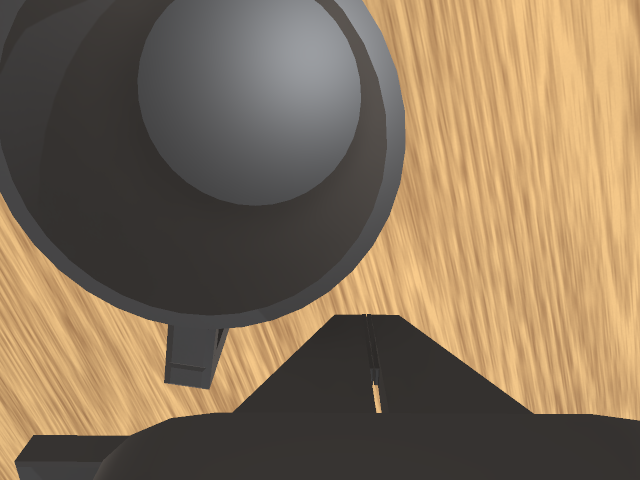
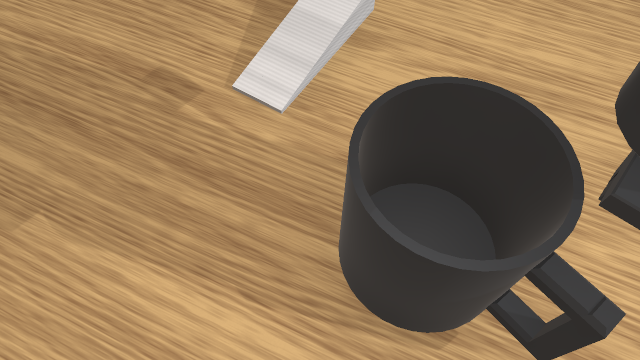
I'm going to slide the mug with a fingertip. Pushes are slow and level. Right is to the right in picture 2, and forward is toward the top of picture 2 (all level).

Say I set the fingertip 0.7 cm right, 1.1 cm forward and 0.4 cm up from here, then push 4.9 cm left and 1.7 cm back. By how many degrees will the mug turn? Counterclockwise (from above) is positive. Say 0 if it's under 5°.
-21
